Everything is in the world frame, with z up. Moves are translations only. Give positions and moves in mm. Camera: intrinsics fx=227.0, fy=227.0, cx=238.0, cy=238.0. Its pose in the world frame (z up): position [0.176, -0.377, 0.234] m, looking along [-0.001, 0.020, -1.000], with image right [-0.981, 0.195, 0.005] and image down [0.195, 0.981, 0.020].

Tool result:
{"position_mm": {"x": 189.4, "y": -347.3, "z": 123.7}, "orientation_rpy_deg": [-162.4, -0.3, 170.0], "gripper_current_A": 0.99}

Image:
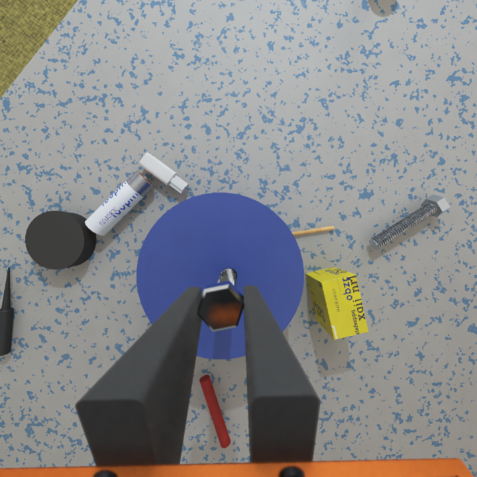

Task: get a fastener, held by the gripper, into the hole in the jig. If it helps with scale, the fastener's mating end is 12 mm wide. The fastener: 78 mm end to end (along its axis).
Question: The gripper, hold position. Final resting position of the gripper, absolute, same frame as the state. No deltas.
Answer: {"x": 189.4, "y": -347.3, "z": 123.7}
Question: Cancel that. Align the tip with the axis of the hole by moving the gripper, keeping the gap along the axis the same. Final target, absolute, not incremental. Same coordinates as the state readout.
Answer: {"x": 189.1, "y": -347.2, "z": 123.7}
